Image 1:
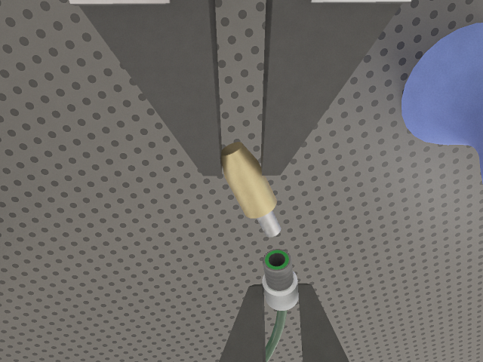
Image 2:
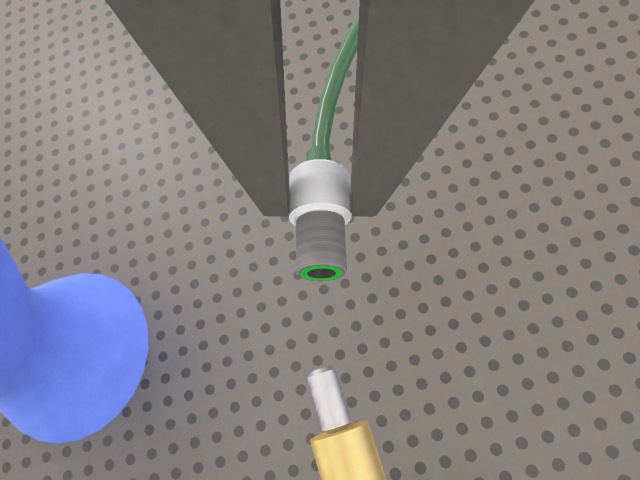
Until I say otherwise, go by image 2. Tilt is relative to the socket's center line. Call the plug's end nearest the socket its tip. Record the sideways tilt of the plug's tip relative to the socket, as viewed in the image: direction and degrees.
Left, 16°
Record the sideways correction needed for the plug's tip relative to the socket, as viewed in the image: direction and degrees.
Right, 16°
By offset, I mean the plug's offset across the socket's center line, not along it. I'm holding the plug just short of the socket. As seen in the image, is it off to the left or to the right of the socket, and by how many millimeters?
To the left, 0.7 mm
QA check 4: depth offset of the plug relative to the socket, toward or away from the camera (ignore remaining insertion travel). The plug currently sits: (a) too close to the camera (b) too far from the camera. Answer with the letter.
a
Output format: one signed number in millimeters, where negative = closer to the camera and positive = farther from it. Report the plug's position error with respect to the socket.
-5.0
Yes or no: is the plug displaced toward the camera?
Yes
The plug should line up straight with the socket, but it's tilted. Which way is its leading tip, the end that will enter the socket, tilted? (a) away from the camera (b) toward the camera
b
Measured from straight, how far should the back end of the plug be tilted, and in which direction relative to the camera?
9°, toward the camera
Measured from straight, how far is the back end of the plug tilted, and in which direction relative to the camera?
9°, away from the camera
